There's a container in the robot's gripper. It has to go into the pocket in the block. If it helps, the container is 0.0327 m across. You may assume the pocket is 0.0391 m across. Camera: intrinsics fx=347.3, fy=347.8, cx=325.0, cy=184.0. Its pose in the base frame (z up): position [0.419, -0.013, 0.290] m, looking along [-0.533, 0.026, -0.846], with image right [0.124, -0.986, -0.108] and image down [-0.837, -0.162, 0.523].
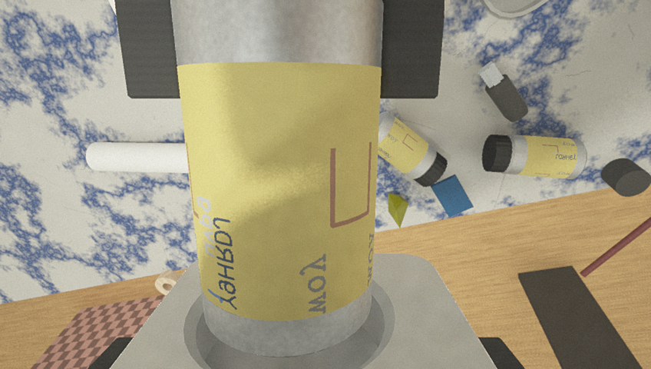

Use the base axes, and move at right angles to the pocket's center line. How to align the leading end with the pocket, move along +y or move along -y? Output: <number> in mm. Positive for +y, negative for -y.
0.1

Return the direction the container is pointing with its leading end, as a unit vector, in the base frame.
[-0.95, -0.15, 0.28]

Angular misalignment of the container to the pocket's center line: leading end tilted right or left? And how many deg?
0°

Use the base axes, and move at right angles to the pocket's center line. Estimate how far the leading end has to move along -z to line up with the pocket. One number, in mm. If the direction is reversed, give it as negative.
2.8

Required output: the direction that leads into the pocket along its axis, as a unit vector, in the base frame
[-0.95, -0.15, 0.28]

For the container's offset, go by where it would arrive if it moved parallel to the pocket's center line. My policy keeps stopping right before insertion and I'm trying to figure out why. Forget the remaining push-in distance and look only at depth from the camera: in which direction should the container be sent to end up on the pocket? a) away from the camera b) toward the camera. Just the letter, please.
a

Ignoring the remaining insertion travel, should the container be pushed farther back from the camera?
Yes.

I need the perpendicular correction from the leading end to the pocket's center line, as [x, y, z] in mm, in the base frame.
[-0.8, 0.1, -2.8]

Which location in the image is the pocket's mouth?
(292, 306)

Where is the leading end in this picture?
(289, 304)

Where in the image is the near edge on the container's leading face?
(291, 357)

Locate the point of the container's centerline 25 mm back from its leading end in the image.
(286, 186)

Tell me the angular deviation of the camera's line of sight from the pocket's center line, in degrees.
55

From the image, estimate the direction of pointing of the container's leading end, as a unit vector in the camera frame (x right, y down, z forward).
[0.00, 0.96, 0.27]

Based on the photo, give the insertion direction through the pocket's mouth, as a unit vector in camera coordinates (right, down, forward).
[0.00, 0.96, 0.26]

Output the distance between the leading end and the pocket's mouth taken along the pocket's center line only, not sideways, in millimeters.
2.4

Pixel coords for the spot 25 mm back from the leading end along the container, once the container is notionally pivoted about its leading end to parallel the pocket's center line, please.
(286, 186)

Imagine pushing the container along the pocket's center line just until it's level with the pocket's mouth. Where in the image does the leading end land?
(290, 315)
